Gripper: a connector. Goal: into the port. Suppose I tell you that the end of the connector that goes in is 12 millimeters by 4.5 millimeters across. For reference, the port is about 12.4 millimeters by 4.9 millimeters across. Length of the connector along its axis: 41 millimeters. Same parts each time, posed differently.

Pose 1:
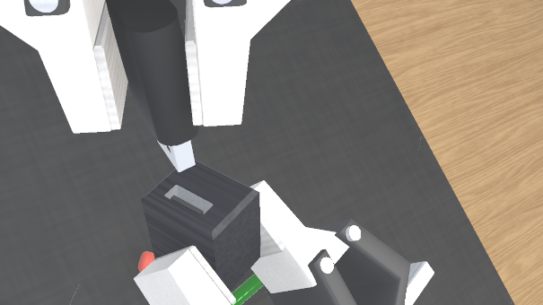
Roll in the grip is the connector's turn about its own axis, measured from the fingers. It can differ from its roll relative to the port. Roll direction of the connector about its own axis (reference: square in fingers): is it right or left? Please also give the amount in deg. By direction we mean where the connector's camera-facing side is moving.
26.9° right

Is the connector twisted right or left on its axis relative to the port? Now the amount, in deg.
23.7° left

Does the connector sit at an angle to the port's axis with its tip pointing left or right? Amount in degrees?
2.9° right

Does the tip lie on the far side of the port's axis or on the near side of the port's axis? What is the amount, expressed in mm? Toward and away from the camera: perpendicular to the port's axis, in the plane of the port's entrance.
3.2 mm to the far side
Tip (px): [176, 152]
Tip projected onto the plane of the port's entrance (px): [182, 191]
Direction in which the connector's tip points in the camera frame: [0.07, 0.59, 0.81]

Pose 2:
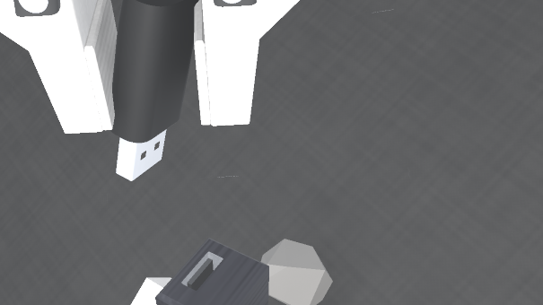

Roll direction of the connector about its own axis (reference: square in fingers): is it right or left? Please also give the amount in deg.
31.0° left

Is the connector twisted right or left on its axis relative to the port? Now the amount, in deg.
3.7° right

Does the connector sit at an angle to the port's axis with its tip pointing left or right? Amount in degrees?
14.5° left

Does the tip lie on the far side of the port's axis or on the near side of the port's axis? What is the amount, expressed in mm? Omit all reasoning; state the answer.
9.5 mm to the far side
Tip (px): [139, 166]
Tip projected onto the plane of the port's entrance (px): [154, 249]
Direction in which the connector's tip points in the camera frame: [-0.21, 0.76, 0.61]

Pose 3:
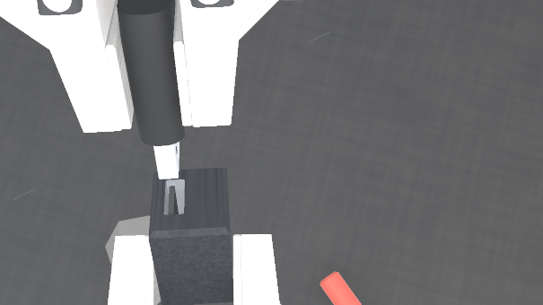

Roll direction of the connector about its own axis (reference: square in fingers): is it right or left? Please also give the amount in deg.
0.0°

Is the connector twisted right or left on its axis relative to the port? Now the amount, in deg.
0.0°

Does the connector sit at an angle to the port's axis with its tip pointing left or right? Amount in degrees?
0.0°

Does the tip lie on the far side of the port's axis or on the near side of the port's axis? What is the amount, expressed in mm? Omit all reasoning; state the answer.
0.0 mm
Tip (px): [169, 162]
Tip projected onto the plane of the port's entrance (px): [174, 196]
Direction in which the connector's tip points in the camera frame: [0.03, 0.71, 0.70]

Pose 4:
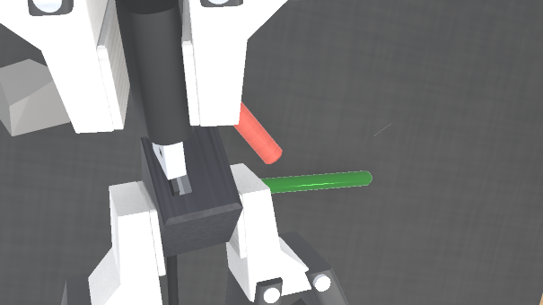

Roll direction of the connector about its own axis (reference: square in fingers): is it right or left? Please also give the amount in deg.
19.5° right

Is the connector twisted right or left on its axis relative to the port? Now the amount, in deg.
4.4° right

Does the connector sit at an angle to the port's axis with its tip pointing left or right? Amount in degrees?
9.2° right

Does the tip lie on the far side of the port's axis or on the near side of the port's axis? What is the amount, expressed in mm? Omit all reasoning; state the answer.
1.0 mm to the far side
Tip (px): [169, 162]
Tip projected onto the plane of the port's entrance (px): [169, 166]
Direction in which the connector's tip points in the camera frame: [0.03, 0.71, 0.70]

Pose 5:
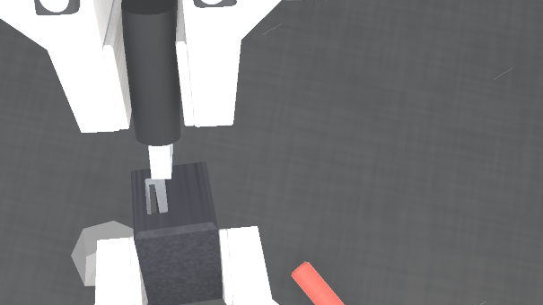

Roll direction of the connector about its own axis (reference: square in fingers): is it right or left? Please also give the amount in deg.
0.0°

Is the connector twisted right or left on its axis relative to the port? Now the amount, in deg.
6.2° left

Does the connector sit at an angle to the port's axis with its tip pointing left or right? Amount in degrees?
3.4° left

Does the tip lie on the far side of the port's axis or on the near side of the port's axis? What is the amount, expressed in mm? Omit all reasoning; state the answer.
2.3 mm to the far side
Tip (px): [162, 162]
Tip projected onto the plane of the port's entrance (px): [166, 186]
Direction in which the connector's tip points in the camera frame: [-0.03, 0.71, 0.70]
